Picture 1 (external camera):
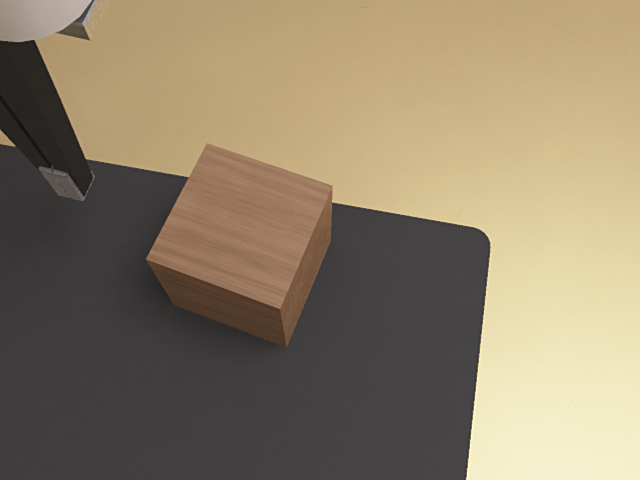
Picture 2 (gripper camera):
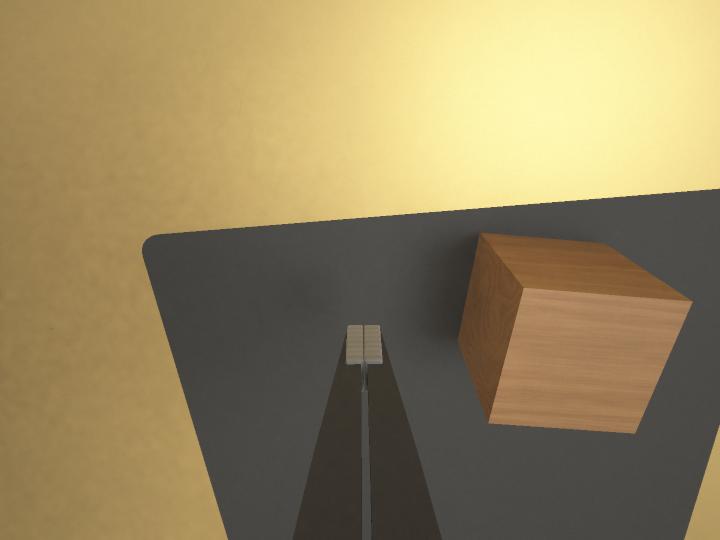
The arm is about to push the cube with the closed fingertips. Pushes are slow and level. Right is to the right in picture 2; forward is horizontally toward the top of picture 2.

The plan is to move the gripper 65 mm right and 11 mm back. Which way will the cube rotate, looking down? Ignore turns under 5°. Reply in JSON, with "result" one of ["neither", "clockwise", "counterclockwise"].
{"result": "counterclockwise"}

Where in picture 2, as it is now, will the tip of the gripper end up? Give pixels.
(539, 363)

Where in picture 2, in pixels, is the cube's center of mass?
(551, 325)

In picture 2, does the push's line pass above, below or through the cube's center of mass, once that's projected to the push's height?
Below it

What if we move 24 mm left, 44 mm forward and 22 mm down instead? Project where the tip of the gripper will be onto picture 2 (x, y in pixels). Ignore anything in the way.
(298, 203)
